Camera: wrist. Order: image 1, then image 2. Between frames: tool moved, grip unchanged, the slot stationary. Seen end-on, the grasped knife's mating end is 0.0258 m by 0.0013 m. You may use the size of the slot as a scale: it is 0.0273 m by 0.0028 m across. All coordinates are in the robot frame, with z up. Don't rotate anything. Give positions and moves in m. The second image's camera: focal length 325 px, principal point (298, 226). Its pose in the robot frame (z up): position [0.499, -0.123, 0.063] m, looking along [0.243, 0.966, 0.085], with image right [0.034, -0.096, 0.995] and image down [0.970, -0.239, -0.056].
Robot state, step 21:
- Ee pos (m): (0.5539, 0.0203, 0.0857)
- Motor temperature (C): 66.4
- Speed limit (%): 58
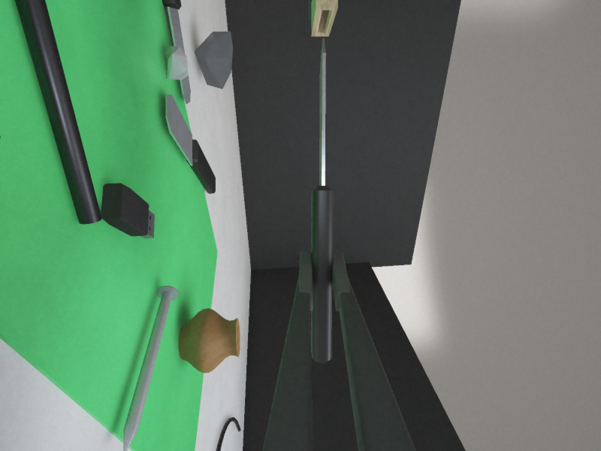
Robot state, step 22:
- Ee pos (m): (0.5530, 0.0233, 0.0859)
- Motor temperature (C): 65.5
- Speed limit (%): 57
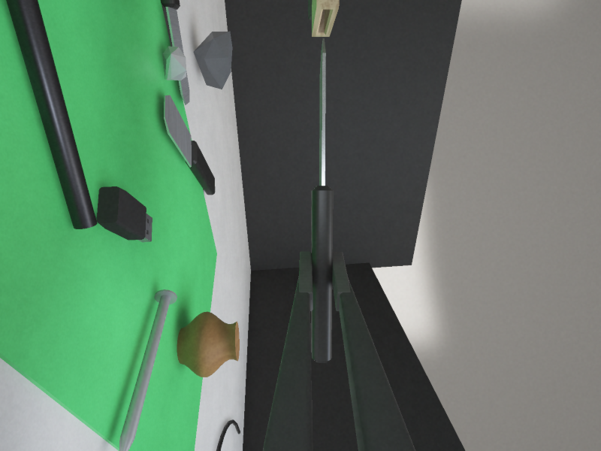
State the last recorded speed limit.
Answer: 57%
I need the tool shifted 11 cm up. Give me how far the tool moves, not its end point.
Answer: (0.0000, 0.0000, 0.1100)
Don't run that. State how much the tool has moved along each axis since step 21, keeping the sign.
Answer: (-0.0009, 0.0030, 0.0002)
